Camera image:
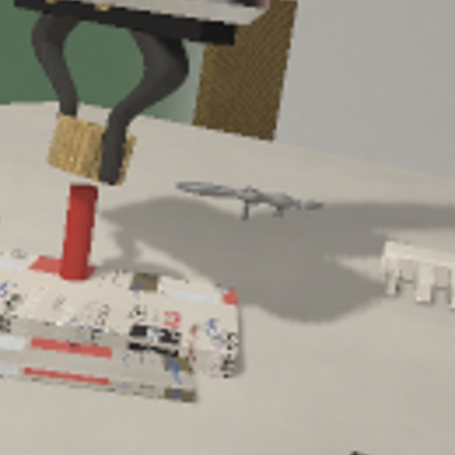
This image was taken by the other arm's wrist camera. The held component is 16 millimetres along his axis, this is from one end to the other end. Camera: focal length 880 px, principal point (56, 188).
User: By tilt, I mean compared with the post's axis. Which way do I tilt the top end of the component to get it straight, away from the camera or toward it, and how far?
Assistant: Toward the camera, 5 degrees
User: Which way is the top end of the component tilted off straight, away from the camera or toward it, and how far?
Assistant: Away from the camera, 5 degrees
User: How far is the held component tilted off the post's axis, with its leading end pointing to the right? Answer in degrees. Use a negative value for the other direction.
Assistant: -10
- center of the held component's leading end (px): (84, 173)
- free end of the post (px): (84, 186)
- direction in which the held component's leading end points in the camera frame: [-0.29, 0.95, 0.13]
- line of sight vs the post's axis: 78°
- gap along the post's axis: 4.3 mm
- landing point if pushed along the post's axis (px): (82, 186)
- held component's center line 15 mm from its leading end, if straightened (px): (89, 127)
